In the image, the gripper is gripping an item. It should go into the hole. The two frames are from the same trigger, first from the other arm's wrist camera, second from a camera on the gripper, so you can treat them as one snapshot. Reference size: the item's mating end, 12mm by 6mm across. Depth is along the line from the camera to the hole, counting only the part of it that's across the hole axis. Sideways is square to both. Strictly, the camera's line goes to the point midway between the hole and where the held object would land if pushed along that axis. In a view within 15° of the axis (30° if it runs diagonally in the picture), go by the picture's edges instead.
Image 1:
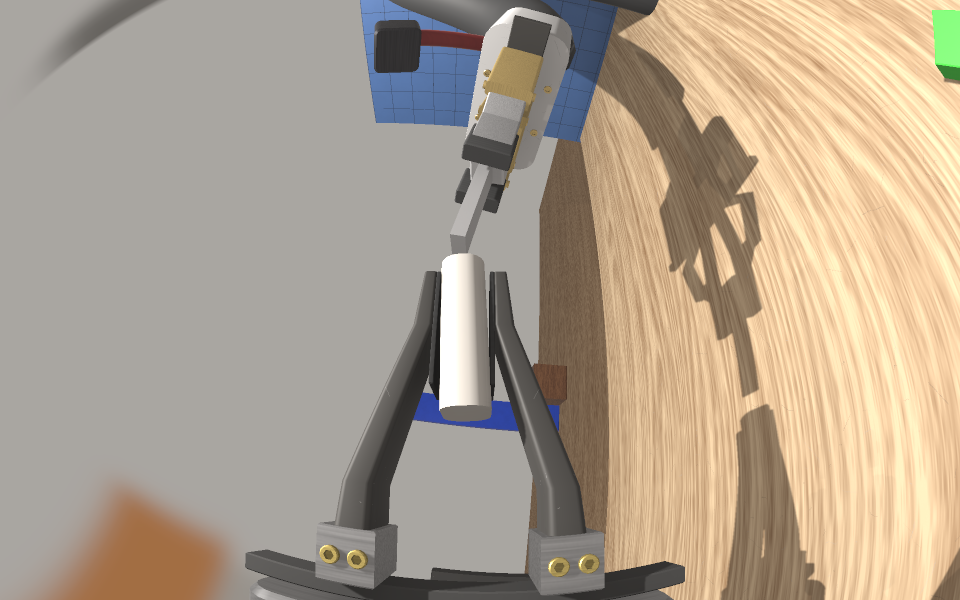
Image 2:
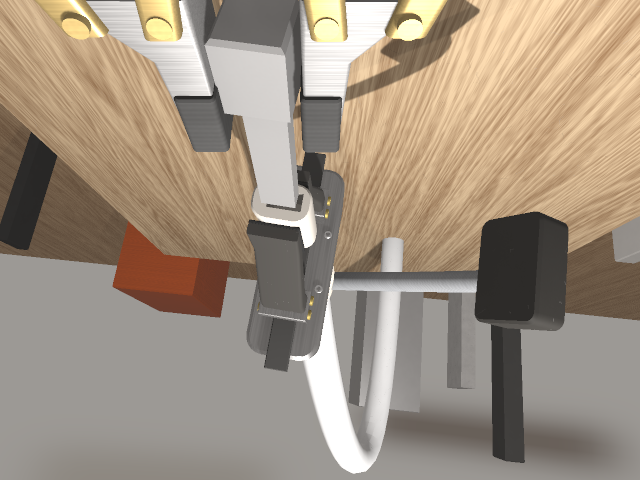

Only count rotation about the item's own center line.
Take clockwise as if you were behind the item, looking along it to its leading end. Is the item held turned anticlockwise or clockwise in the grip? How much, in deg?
10 degrees clockwise

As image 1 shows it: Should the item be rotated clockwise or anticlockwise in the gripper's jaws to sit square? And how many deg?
10 degrees clockwise

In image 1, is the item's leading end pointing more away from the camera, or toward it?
Toward

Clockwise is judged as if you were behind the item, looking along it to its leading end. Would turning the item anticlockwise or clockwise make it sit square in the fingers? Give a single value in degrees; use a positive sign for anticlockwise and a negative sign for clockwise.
10

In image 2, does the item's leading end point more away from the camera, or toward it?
Away
